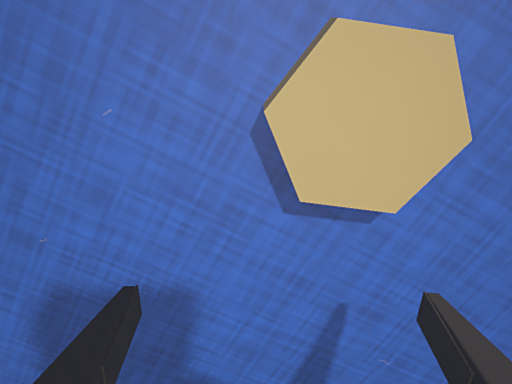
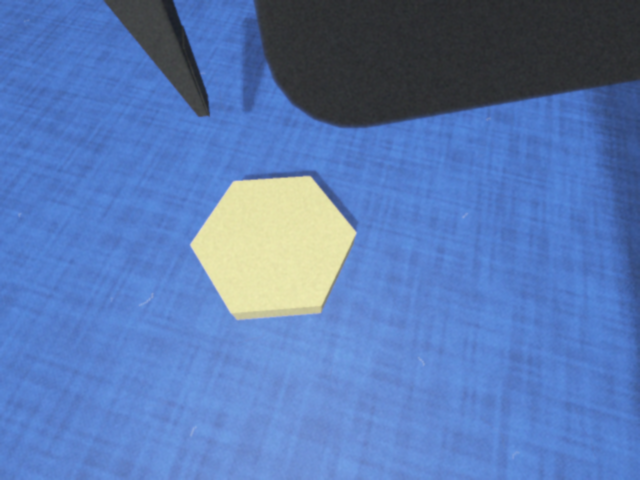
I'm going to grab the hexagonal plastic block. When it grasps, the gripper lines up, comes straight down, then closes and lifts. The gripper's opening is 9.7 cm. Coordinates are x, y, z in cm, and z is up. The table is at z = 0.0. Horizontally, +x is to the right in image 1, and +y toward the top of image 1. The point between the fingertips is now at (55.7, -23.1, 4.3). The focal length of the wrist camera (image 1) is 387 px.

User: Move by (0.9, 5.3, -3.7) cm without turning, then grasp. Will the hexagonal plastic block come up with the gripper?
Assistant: No.
